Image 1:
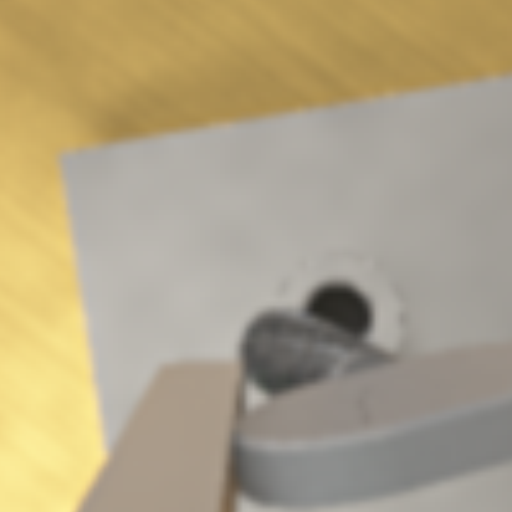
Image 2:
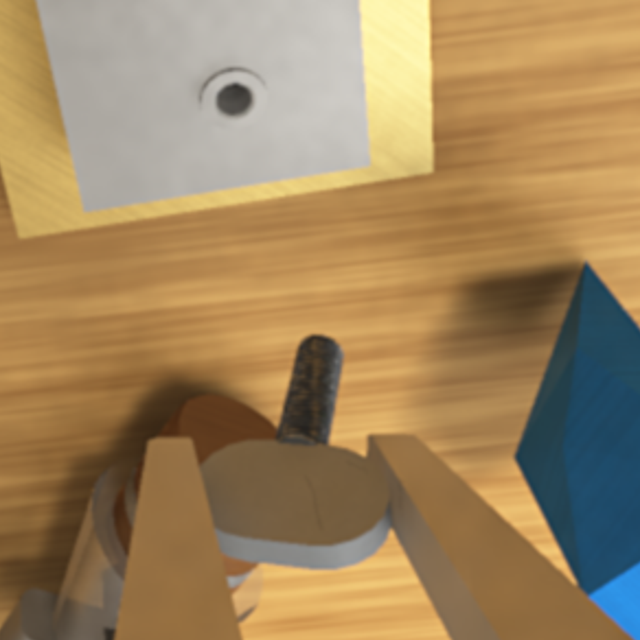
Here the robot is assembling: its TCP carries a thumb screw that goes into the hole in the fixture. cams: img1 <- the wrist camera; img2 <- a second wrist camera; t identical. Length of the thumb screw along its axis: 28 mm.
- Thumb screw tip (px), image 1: (278, 349)
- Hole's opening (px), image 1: (338, 320)
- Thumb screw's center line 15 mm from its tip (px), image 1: (364, 395)
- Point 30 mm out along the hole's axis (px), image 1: (325, 365)
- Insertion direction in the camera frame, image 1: [0.00, 0.12, 0.99]
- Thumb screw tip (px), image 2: (320, 351)
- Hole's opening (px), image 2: (234, 100)
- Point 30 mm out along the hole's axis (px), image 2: (270, 217)
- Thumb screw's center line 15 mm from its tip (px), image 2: (300, 449)
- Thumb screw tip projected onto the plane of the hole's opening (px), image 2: (246, 119)
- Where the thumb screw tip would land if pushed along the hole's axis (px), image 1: (312, 277)
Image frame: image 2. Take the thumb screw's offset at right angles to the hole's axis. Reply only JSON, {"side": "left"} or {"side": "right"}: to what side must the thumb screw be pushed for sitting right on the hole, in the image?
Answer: {"side": "left"}
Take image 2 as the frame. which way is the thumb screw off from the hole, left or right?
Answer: right
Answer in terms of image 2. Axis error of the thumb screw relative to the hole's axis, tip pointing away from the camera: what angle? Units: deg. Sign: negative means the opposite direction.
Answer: 9.3
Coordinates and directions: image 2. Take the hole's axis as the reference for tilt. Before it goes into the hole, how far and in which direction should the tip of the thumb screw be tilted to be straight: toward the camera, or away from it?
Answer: 9.3° toward the camera
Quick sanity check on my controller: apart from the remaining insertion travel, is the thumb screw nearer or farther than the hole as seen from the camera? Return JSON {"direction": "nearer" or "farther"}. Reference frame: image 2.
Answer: {"direction": "farther"}
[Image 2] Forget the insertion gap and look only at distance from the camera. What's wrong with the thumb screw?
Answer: Too far from the camera.
